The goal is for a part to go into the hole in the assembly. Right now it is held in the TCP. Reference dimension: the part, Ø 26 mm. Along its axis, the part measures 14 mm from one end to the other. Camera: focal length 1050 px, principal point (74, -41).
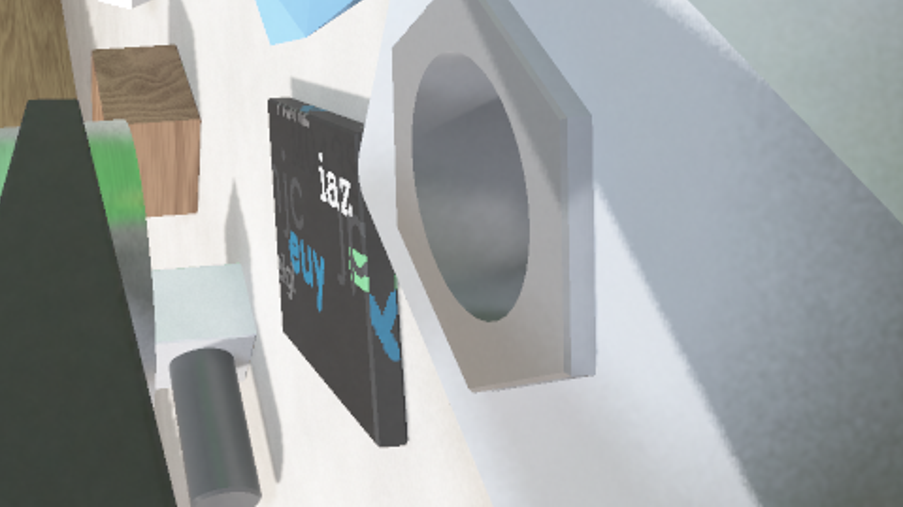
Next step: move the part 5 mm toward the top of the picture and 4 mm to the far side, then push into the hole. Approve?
Yes. It's already straight, so go ahead.
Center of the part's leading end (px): (134, 261)
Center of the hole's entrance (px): (463, 183)
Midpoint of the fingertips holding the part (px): (58, 250)
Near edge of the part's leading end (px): (151, 263)
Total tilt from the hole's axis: 0 deg
